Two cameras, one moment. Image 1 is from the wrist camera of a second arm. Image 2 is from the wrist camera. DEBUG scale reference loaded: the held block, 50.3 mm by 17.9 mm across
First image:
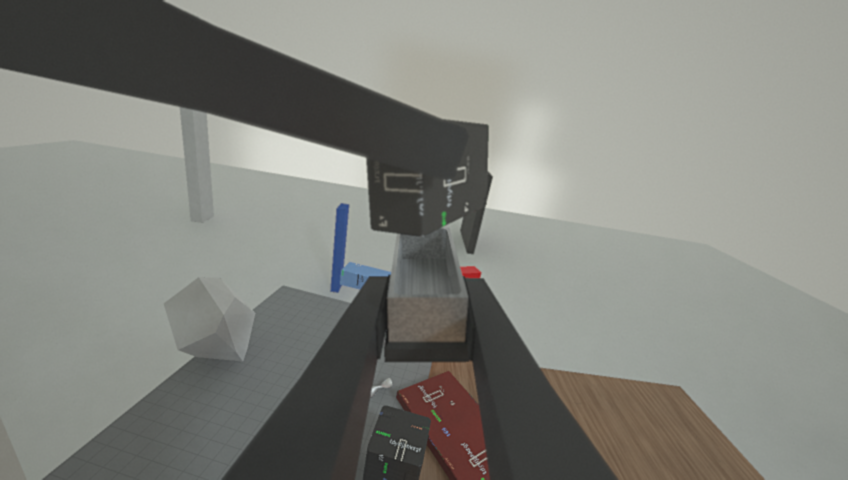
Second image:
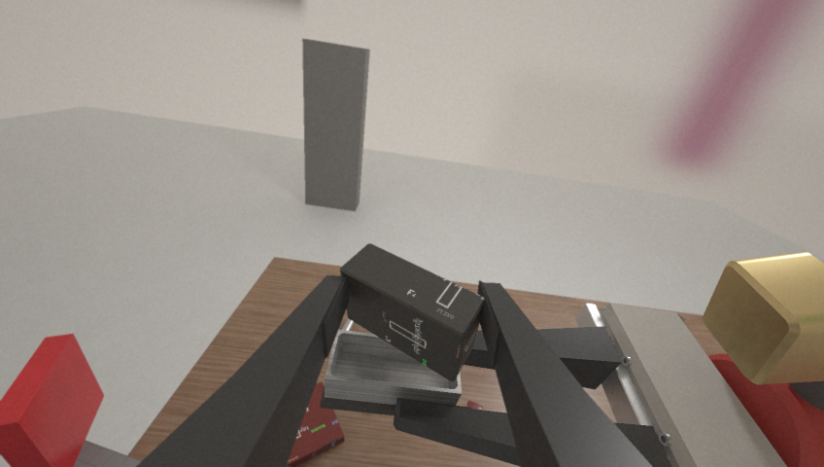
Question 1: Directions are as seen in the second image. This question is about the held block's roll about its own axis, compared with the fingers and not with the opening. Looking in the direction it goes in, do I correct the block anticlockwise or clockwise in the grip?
anticlockwise
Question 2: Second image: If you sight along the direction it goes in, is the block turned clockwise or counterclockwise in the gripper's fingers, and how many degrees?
Clockwise, 31 degrees
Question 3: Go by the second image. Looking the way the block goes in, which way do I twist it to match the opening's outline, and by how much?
Counterclockwise, 31°
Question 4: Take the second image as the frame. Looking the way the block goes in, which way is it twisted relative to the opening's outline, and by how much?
Clockwise, 31°
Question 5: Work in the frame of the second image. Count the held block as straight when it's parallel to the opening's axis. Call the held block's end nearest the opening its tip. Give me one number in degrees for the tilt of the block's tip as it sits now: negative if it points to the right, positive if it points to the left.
-7°
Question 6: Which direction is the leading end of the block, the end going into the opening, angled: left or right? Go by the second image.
right
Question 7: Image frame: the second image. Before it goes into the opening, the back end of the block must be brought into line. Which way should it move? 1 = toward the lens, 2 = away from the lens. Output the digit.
2
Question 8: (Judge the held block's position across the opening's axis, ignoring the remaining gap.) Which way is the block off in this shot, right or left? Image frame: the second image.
It's off to the right.
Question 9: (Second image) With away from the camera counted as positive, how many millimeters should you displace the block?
-4 mm
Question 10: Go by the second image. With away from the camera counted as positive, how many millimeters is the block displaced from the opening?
4 mm
